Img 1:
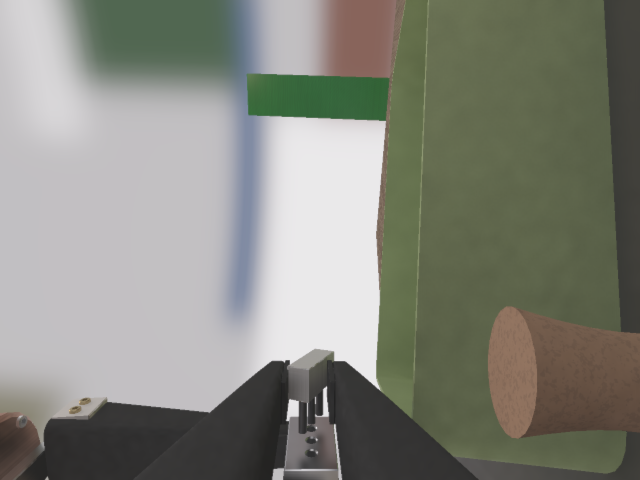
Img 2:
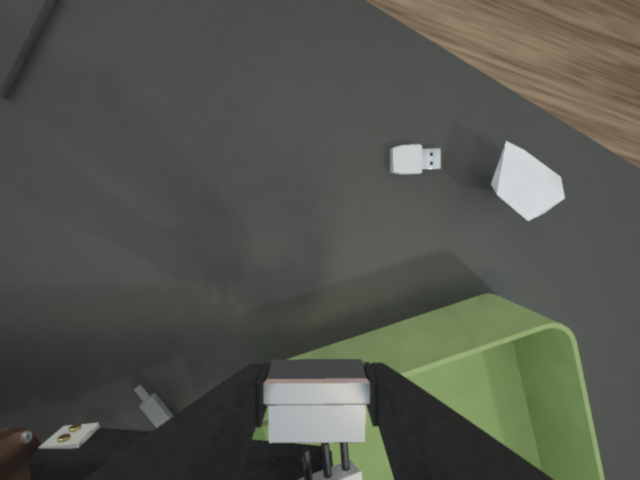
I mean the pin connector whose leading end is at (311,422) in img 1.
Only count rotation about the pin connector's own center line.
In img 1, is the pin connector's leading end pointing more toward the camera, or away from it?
Away

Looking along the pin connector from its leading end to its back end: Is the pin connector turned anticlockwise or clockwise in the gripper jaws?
Anticlockwise
